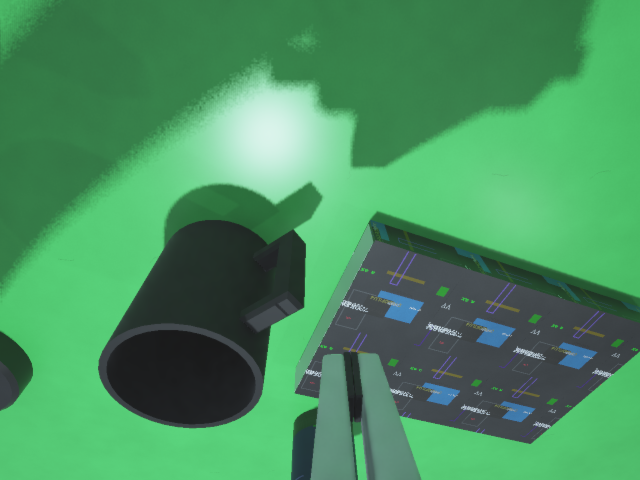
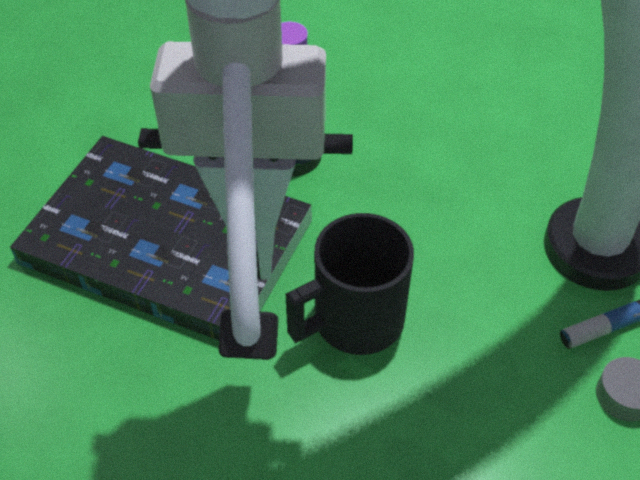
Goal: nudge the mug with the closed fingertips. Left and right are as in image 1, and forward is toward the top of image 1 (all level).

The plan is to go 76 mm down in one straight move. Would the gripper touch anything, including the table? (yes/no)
no
